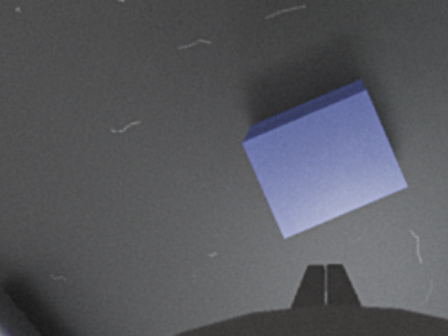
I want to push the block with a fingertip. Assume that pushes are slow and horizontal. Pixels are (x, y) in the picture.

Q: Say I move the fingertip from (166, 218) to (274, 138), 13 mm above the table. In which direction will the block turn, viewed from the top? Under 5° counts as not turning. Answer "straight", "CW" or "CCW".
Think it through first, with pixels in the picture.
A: In the picture, it goes mostly right.
The center of mass is at (324, 154).
The push's line passes above the center of mass.
Pushing right, above the center of mass, turns it clockwise.
Answer: CW
